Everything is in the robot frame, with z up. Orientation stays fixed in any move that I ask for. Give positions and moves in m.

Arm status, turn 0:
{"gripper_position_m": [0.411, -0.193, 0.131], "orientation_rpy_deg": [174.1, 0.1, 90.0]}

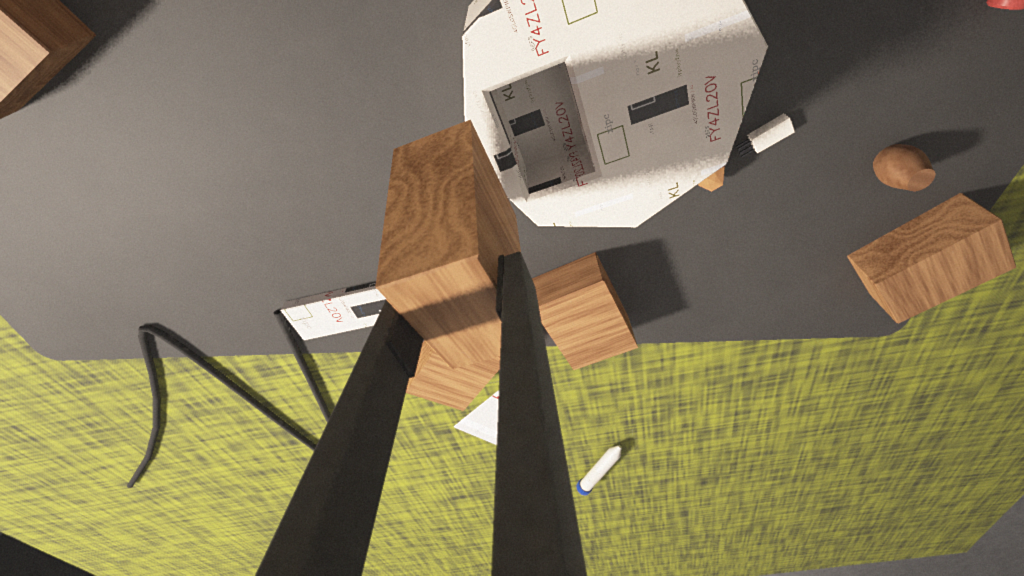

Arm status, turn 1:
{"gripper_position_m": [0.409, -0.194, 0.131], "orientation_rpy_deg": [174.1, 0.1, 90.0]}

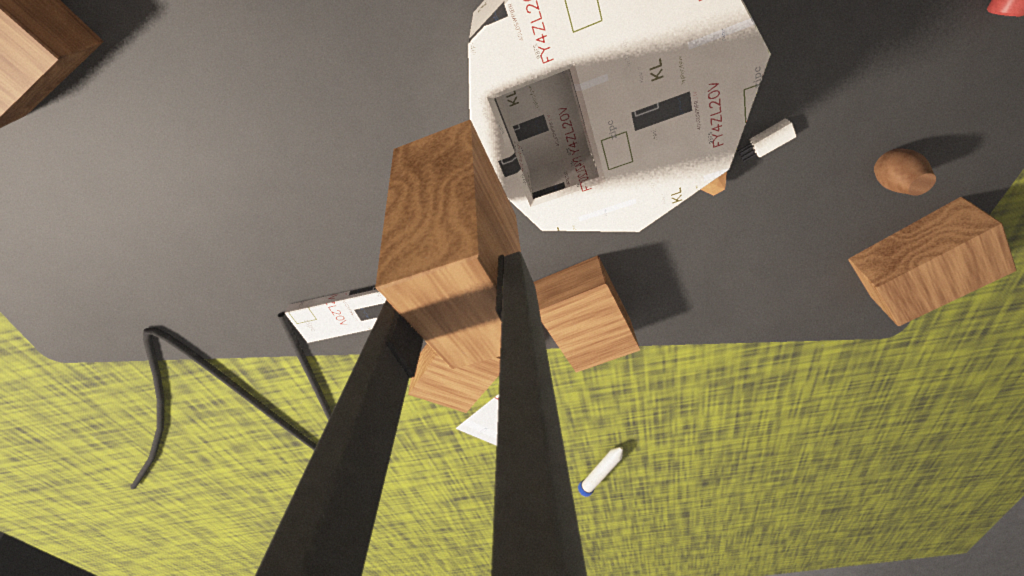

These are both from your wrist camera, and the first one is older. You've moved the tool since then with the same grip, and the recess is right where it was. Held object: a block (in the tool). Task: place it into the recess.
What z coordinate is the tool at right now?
0.131 m
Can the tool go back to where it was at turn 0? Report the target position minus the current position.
[0.002, 0.001, 0.000]
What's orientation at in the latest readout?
[174.1, 0.1, 90.0]
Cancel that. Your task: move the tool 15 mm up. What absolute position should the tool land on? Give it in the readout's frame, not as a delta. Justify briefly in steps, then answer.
Now at [0.409, -0.194, 0.131]
Move by [0.000, 0.000, 0.015]
x: 0.409 + 0.000 = 0.409
y: -0.194 + 0.000 = -0.194
z: 0.131 + 0.015 = 0.146
So: [0.409, -0.194, 0.146]
